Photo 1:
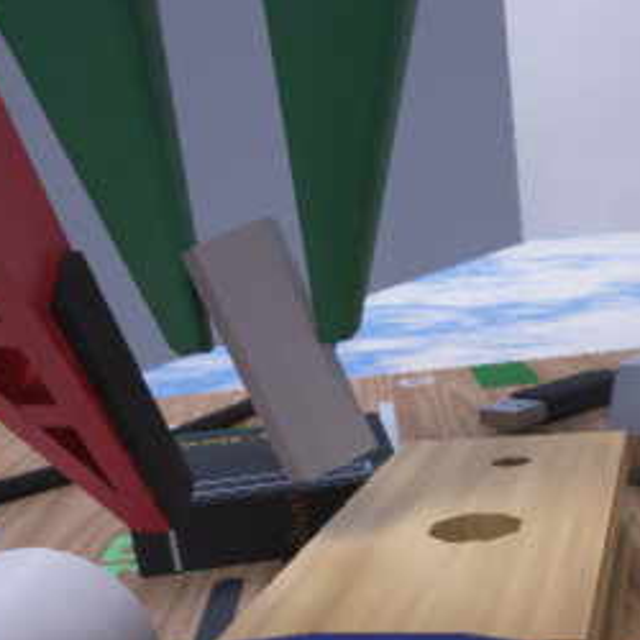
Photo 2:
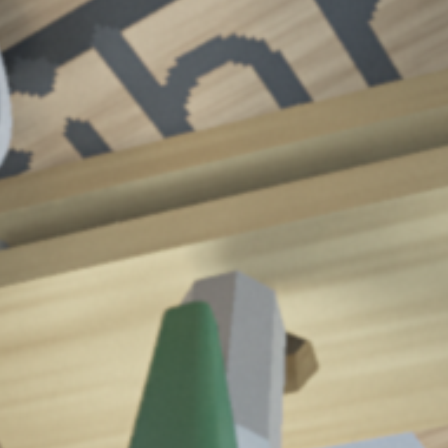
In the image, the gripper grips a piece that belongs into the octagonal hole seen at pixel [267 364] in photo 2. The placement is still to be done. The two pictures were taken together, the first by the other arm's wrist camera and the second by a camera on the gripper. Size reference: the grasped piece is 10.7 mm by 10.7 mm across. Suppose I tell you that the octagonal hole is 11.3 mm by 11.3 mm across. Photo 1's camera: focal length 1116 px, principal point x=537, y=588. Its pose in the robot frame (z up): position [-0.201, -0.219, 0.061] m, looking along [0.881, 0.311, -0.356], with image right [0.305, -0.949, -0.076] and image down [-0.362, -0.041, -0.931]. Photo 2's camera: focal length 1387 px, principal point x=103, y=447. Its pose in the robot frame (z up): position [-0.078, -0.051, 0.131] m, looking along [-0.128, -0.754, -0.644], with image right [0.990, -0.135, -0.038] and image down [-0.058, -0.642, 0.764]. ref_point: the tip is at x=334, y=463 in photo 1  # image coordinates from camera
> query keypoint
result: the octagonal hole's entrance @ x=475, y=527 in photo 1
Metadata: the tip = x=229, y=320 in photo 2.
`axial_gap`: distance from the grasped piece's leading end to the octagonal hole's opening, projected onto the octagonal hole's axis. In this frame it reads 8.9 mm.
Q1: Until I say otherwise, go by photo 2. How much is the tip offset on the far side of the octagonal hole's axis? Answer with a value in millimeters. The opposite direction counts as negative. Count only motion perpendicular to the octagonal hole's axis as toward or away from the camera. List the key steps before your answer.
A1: Photo 2: tip at x=229, y=320, octagonal hole at x=267, y=364
Photo 1: tip at x=334, y=463, octagonal hole at x=475, y=527
Let g be the gap along the axis, d the offset away from photo 2's camera, and s the offset to the right in photo 2
s ≈ -3.9 mm
In photo 2 it looks -4.7 mm out along the axis: 0.73 g + 0.69 d + 0.01 s = -4.7
In photo 1 it looks 9.4 mm out along the axis: 0.95 g - 0.12 d + 0.27 s = 9.4
Solving: g = 9.0 mm, d = -16.2 mm
Answer: -16.2
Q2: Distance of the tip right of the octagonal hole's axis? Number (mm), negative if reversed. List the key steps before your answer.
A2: Tip at x=229, y=320, octagonal hole at x=267, y=364
Gap along the axis ≈ 8.9 mm
Pushed straight in, it lands at x=227, y=262
Its miss has a component of 35.5 px left
Scale that way ≈ 9.04 px/mm
Offset = 35.5 / 9.04 = 3.9 mm
Answer: -3.9
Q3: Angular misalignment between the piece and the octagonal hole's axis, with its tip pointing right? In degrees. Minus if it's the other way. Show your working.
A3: Tip at x=229, y=320
10 mm back along its center line: x=224, y=368
If it were straight, that would be at x=231, y=392
The difference has a component of 5.6 px left
At about 10.29 px/mm, that's 5.6 / 10.29 = 0.5 mm
Its back end leans asin(0.5 / 10) = 3° that way, so its tip points right
Answer: 3
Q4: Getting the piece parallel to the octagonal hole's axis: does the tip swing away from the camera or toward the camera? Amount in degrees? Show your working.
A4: If it were straight, the piece would be seen about 45° from end-on
It's seen about 27° from end-on
Its back end leans 45 - 27 = 18° toward the camera, so its tip points away from the camera
Answer: toward, 18°
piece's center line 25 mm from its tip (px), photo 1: x=242, y=266
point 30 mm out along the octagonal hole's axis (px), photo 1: x=449, y=276
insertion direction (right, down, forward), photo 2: [0.04, -0.76, 0.64]
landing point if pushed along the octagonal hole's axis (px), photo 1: x=344, y=532
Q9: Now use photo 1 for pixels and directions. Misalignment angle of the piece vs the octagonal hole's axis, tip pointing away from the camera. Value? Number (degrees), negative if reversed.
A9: -6
